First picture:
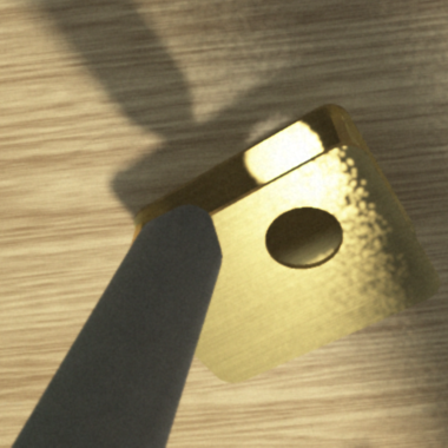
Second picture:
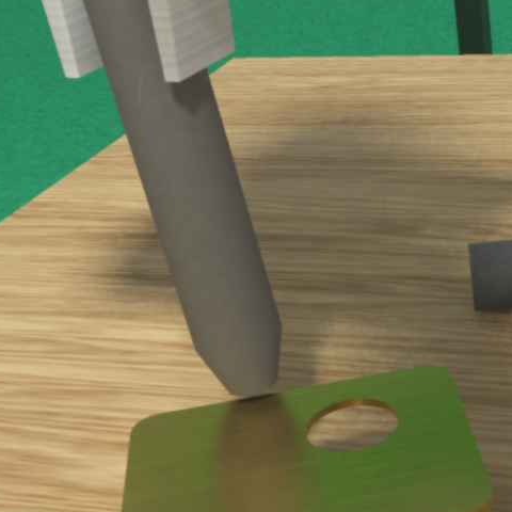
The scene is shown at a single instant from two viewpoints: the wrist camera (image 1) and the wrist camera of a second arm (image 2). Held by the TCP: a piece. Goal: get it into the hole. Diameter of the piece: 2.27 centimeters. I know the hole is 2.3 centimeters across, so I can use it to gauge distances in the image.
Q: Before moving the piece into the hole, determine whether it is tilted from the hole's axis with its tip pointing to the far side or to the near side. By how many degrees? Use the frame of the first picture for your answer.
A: 4 degrees to the far side
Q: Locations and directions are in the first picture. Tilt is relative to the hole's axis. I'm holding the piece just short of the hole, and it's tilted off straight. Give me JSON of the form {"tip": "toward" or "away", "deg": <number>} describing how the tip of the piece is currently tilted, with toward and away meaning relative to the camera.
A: {"tip": "away", "deg": 4}
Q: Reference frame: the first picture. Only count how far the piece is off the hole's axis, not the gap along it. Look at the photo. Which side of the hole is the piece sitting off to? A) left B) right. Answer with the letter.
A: A
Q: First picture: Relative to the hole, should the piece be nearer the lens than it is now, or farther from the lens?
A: Farther
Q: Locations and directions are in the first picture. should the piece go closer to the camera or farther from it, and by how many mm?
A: farther from the camera, 8.3 mm
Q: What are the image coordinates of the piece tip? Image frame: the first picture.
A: [191, 225]
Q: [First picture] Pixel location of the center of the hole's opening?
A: [304, 239]
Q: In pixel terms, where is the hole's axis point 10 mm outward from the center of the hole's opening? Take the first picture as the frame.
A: [308, 261]
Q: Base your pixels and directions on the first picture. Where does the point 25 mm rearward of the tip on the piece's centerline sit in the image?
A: [166, 281]
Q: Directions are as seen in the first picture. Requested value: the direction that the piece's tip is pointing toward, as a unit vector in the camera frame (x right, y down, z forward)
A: [0.12, -0.44, 0.89]
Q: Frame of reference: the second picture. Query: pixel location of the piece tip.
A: [253, 384]
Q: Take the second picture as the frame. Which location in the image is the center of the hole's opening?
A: [352, 424]
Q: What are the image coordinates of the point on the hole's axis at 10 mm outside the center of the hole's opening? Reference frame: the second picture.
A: [346, 389]
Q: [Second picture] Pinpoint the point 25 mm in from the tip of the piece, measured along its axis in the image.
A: [226, 296]
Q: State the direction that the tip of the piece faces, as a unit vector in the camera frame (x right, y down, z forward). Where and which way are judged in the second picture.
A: [0.21, 0.92, 0.34]
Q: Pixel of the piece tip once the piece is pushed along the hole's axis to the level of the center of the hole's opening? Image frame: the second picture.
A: [254, 392]
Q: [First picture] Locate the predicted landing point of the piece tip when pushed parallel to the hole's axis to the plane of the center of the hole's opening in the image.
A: [191, 220]
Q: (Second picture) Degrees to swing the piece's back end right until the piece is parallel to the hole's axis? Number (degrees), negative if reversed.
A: 5
